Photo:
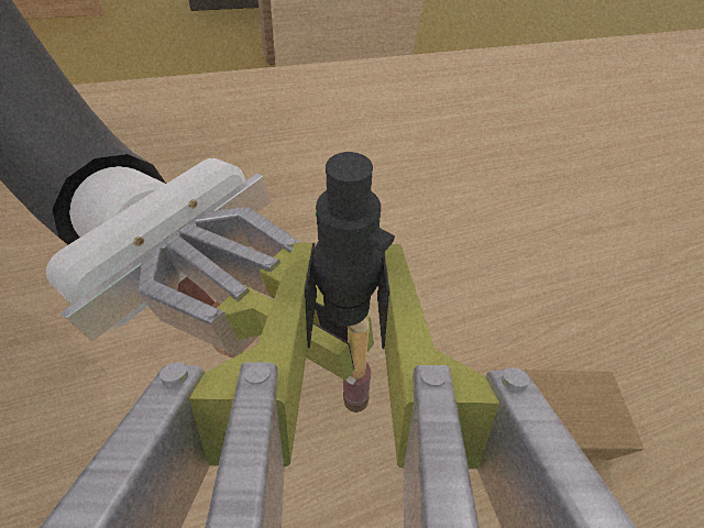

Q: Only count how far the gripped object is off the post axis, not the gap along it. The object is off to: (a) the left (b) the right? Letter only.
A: a
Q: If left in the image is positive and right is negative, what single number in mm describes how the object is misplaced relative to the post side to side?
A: +4 mm
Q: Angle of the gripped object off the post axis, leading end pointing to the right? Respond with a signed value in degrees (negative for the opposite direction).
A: -1
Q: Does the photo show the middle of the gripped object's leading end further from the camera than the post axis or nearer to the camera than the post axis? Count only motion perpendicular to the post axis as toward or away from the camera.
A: Further
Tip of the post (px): [358, 322]
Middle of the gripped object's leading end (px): [346, 306]
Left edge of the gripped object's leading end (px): [324, 306]
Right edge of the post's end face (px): [367, 322]
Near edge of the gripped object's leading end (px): [346, 326]
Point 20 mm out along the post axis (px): [359, 291]
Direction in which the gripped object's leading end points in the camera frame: [-0.02, 0.62, 0.79]
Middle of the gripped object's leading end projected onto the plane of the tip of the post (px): [346, 320]
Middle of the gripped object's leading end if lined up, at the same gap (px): [358, 308]
